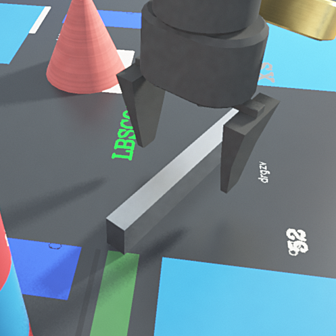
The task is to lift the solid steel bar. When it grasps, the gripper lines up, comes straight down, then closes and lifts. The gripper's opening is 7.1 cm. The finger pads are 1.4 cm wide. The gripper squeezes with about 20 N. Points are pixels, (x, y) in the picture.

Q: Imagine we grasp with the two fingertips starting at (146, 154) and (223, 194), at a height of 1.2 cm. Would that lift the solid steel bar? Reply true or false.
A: true
